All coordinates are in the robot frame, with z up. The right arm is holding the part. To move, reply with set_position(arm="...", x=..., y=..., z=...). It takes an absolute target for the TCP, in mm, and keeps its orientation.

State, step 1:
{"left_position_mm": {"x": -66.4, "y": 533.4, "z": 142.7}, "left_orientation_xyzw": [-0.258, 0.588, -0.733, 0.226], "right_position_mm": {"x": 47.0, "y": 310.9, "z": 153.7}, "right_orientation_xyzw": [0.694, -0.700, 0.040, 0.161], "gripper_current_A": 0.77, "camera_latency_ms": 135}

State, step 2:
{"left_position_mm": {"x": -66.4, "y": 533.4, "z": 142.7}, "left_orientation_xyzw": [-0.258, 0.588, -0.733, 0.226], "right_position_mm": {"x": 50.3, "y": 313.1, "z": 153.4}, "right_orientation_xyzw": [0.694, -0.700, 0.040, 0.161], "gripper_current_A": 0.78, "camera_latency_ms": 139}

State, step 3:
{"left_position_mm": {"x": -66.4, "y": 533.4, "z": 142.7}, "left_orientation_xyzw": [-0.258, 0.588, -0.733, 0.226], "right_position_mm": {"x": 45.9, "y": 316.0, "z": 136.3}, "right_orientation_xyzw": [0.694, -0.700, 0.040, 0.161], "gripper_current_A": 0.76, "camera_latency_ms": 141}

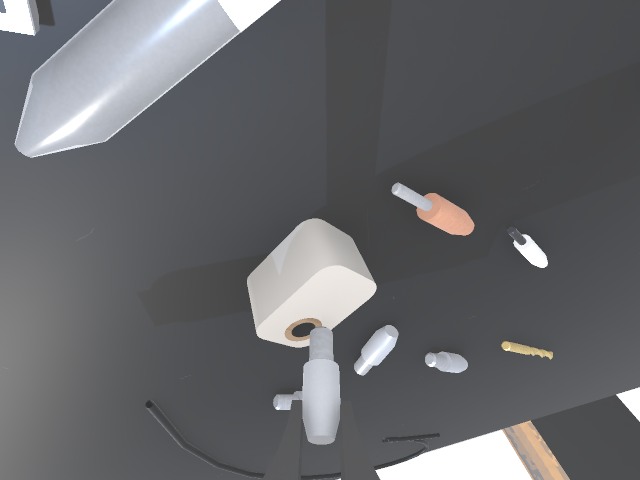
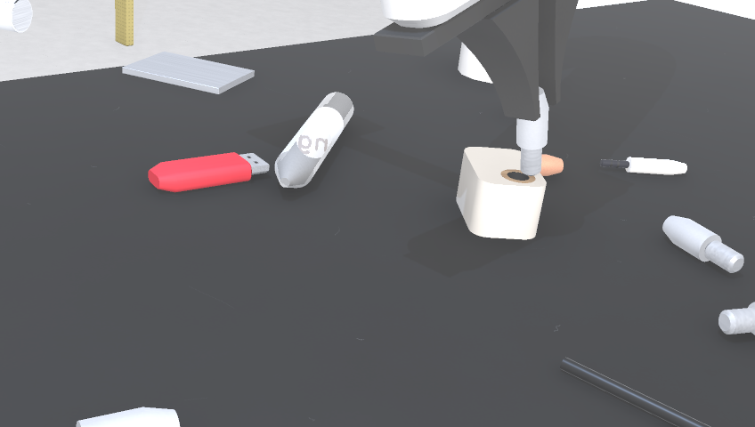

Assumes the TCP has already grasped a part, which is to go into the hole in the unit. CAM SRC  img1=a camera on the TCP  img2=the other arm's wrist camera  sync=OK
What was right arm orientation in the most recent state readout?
[0.694, -0.700, 0.040, 0.161]
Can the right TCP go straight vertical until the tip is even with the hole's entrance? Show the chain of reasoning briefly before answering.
Now at {"x": 45.9, "y": 316.0, "z": 136.3}
Move by {"x": 0.0, "y": 0.0, "z": -0.9}
x: 45.9 + 0.0 = 45.9
y: 316.0 + 0.0 = 316.0
z: 136.3 - 0.9 = 135.4
Answer: set_position(arm="right", x=45.9, y=316.0, z=135.4)
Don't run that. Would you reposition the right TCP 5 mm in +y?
set_position(arm="right", x=45.9, y=321.0, z=136.3)
